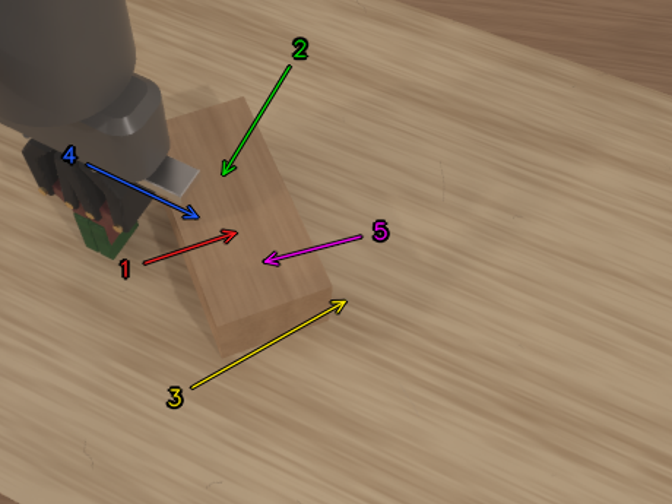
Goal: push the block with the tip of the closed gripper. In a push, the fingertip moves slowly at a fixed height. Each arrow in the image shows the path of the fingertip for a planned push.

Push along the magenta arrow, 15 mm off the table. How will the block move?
It slides, and turns clockwise by about 25° (seen from above).
